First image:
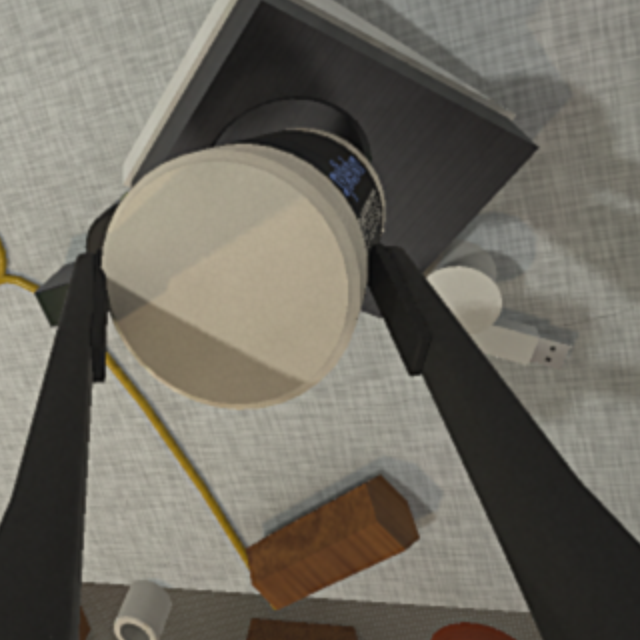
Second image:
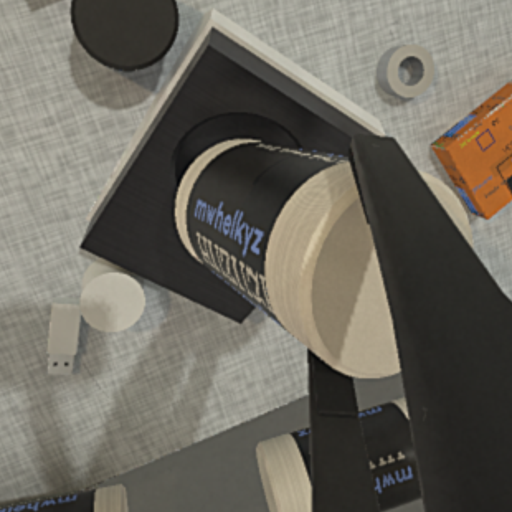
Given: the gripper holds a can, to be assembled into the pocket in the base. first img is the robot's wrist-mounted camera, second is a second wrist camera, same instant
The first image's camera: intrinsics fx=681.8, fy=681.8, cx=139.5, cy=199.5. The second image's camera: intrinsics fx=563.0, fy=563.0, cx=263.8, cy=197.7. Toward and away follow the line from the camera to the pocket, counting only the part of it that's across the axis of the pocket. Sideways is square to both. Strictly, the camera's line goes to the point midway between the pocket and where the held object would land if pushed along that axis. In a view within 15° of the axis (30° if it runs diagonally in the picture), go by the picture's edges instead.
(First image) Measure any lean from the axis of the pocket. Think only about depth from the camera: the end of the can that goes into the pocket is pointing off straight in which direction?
Away from the camera

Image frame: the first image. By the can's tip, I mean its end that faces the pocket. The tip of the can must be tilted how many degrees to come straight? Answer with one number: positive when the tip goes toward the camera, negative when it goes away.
+31°

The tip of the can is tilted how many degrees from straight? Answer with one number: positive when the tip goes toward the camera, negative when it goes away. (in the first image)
-31°

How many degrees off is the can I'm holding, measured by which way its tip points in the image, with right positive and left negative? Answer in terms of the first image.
12°

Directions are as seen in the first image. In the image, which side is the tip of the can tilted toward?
Right
